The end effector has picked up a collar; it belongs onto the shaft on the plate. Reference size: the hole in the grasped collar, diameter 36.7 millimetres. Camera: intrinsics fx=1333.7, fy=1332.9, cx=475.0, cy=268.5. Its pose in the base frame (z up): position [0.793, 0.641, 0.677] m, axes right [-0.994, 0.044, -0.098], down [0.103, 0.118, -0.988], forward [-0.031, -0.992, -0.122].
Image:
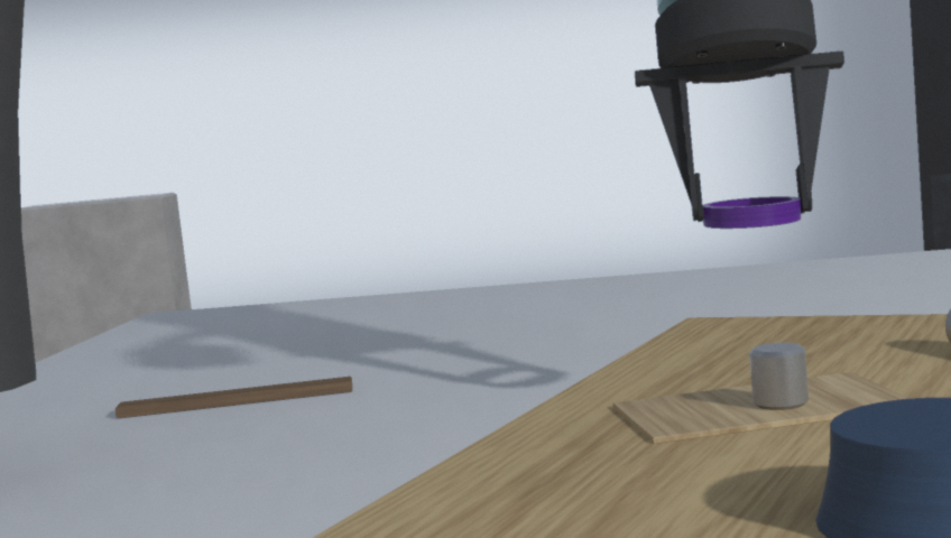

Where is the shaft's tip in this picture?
(776, 347)

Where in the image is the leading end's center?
(751, 222)

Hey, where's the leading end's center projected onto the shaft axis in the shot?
(767, 219)

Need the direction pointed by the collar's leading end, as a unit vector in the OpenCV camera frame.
[0.09, 0.99, 0.13]

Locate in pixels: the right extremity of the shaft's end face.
(800, 345)

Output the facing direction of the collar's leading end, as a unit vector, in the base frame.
[0.01, -0.01, -1.00]

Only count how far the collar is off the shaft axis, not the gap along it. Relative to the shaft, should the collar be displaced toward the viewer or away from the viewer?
Away from the viewer

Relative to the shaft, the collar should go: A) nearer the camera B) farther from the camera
B

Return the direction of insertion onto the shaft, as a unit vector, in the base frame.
[0.00, 0.00, -1.00]

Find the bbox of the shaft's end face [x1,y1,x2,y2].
[753, 342, 800, 352]

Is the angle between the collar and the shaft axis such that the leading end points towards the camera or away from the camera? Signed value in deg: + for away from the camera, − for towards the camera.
0

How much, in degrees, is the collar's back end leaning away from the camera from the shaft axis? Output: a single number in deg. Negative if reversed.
0

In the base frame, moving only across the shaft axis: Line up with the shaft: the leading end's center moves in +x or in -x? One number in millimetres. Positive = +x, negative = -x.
-9.1

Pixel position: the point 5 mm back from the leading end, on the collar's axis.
(751, 211)

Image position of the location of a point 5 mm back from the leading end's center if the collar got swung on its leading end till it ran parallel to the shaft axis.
(751, 211)

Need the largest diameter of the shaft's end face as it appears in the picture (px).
47 px

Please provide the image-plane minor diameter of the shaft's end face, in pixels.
9 px

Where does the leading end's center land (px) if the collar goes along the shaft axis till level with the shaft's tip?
(761, 352)

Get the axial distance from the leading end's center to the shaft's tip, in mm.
59.1 mm
